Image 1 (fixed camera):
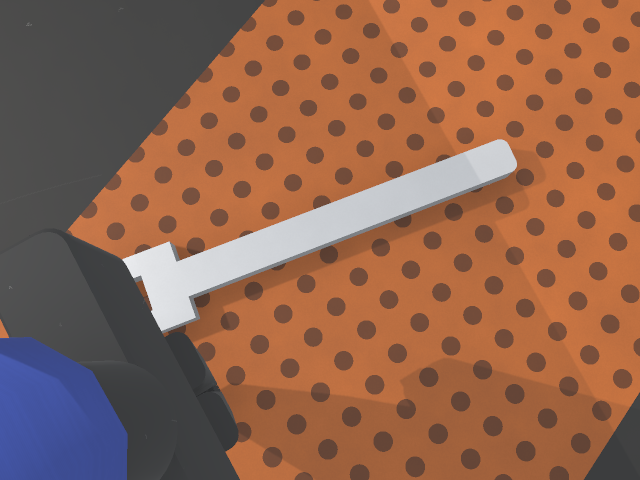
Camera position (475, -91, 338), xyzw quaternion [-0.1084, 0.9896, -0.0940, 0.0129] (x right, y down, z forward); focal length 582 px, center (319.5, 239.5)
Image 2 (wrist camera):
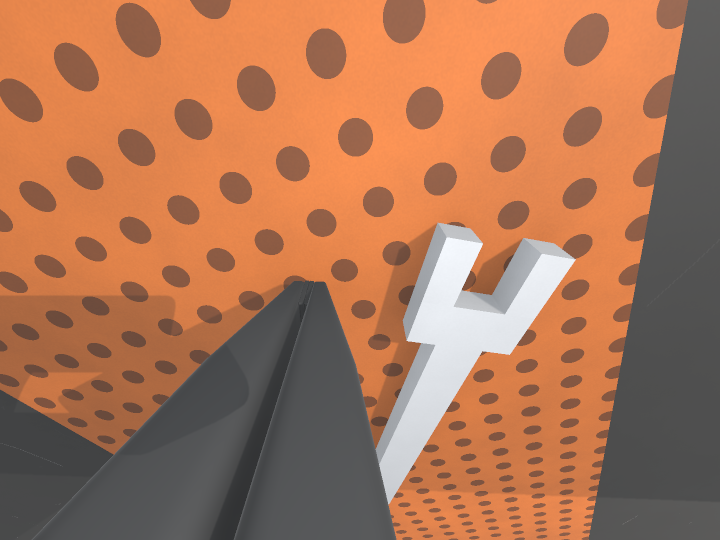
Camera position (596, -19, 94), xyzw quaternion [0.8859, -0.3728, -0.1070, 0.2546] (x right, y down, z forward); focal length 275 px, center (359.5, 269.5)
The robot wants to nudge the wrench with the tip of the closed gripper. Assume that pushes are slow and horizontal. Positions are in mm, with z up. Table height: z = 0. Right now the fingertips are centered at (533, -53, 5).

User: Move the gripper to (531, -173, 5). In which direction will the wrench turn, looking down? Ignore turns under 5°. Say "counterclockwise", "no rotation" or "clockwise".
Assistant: clockwise

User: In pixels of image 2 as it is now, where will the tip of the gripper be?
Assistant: (473, 415)

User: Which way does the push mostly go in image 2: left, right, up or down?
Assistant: right

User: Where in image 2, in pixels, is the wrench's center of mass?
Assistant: (412, 419)
